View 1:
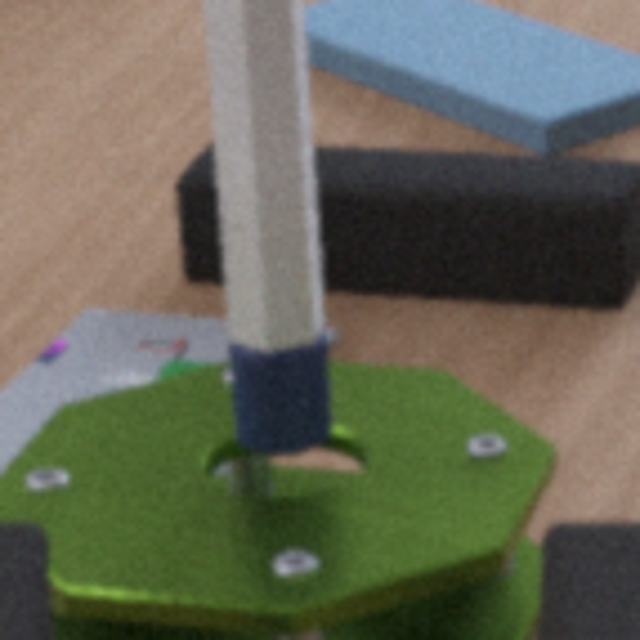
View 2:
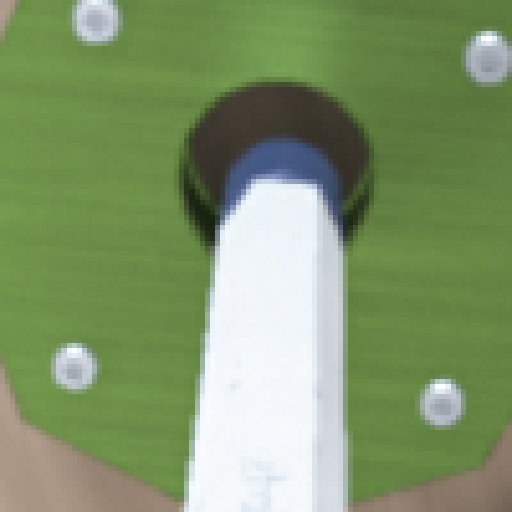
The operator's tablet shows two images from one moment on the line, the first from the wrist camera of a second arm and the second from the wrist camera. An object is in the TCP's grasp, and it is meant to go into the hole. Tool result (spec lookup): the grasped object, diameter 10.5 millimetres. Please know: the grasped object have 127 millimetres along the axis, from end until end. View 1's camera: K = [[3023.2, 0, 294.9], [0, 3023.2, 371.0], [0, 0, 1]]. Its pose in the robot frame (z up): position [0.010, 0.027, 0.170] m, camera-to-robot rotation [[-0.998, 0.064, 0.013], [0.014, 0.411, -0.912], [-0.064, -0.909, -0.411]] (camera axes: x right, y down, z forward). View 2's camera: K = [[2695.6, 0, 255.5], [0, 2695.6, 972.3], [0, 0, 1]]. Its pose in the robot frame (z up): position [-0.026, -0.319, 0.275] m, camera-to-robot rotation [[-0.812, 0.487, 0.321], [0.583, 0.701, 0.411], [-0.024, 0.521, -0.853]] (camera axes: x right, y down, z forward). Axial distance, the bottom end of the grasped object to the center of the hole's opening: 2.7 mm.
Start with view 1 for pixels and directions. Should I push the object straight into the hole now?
Yes. It's lined up and straight, so guide it straight in.
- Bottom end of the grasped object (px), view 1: [284, 439]
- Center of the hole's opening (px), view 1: [284, 459]
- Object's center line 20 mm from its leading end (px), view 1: [272, 267]
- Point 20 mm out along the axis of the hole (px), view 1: [272, 288]
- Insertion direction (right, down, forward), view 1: [0.06, 0.91, 0.41]
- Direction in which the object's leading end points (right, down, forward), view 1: [0.06, 0.91, 0.41]
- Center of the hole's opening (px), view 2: [277, 181]
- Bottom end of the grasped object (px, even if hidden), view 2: [283, 196]
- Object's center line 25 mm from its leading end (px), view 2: [279, 279]
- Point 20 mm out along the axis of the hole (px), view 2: [273, 245]
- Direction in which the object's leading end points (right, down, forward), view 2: [0.02, -0.52, 0.85]
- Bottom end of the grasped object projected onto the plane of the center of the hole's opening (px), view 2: [283, 187]
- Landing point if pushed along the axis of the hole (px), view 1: [286, 462]

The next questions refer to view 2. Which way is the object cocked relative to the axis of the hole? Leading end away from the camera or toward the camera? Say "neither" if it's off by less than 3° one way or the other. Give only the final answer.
neither
